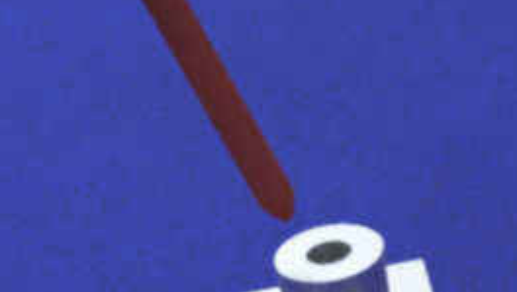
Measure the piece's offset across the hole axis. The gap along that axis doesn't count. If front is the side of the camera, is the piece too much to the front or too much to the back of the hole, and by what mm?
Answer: Too much to the back, 1.3 mm.
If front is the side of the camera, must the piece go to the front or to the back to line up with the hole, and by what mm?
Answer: To the front, 1.3 mm.
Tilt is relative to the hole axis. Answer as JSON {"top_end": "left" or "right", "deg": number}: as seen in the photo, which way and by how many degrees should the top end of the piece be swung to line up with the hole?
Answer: {"top_end": "right", "deg": 17}
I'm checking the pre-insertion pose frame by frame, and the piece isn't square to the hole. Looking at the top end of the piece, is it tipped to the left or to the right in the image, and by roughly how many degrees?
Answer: To the left, about 17°
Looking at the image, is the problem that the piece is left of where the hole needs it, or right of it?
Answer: It's left of it.
